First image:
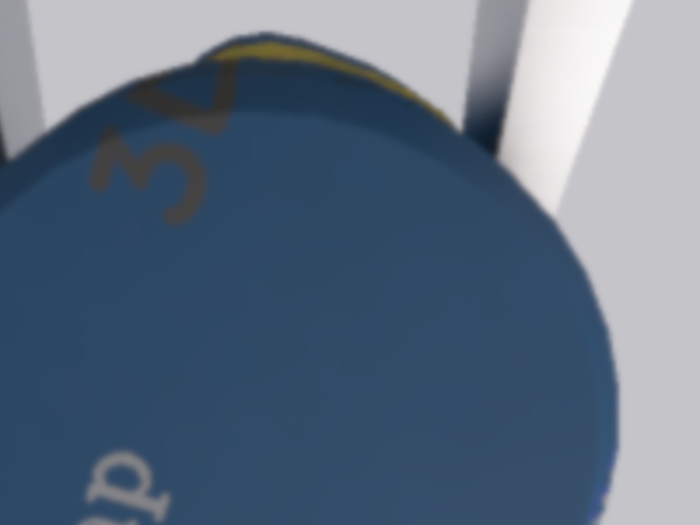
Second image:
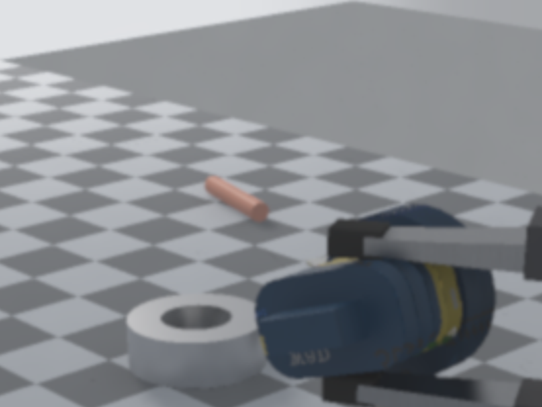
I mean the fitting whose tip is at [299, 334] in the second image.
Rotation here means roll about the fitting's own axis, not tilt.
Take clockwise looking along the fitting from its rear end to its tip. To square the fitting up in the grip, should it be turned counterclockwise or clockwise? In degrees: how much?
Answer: Counterclockwise, 19.3°
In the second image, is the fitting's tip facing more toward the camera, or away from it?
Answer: Toward
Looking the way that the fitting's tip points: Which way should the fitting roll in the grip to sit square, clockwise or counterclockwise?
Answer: Counterclockwise
